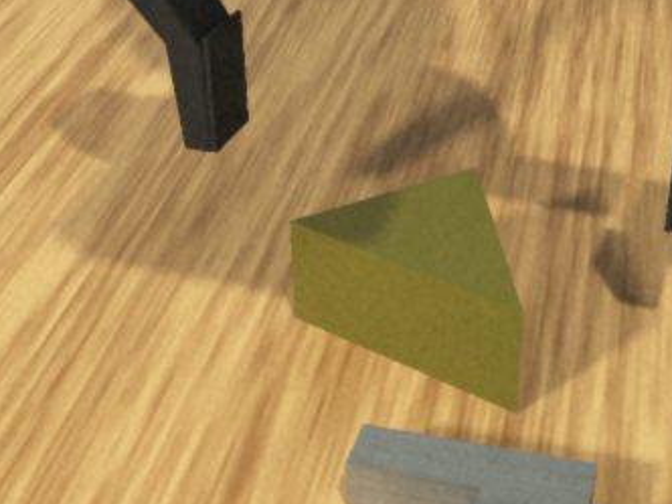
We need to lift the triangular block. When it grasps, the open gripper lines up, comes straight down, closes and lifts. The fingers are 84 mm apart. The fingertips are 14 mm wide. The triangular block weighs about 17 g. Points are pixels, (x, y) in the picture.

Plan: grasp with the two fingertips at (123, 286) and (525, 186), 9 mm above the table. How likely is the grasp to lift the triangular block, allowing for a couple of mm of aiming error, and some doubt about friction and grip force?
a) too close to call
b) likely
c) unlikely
a
